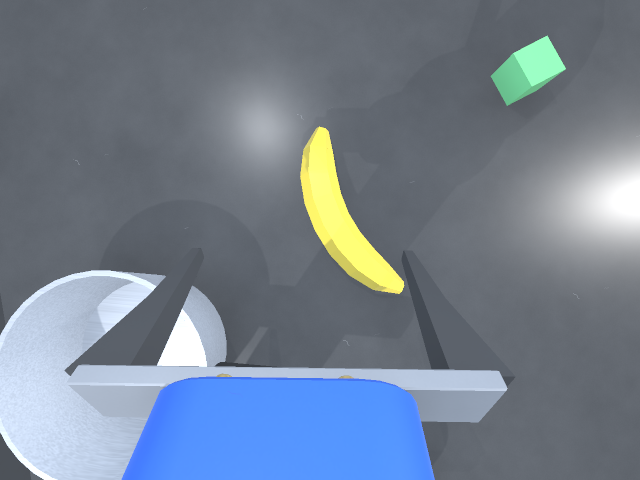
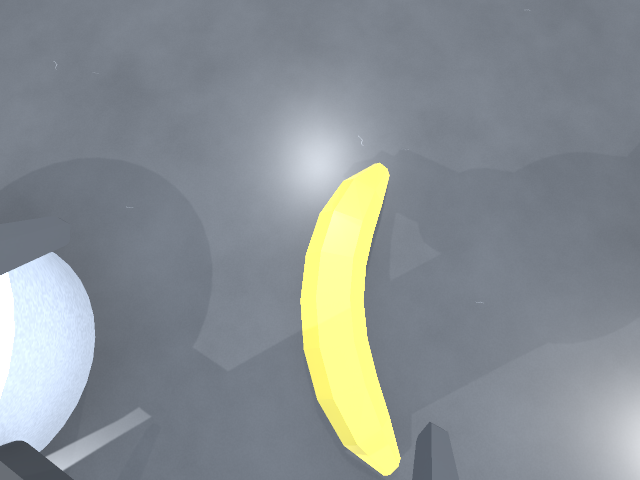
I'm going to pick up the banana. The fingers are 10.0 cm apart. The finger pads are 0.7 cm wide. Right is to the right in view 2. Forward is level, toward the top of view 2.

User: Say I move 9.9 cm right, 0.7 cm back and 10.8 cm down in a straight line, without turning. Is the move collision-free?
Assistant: No.
